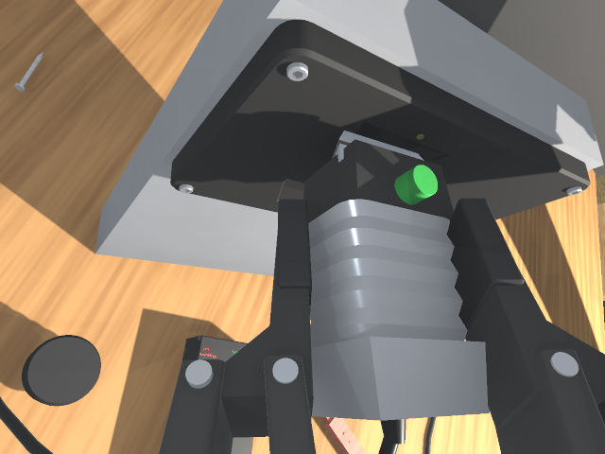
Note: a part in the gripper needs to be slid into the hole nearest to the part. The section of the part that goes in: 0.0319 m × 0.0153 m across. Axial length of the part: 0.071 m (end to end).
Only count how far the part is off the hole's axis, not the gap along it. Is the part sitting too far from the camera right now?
No
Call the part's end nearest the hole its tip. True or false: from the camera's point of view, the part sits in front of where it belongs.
True
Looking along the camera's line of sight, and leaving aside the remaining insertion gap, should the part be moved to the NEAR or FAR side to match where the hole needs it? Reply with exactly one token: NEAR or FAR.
FAR
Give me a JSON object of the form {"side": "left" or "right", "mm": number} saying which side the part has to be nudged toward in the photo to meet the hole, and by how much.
{"side": "right", "mm": 6}
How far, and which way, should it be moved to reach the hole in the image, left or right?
6 mm right
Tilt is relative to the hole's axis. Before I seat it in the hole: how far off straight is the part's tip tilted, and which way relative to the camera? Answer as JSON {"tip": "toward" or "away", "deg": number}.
{"tip": "away", "deg": 2}
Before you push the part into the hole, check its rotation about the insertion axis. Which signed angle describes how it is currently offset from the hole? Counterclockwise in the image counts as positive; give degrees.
+4°
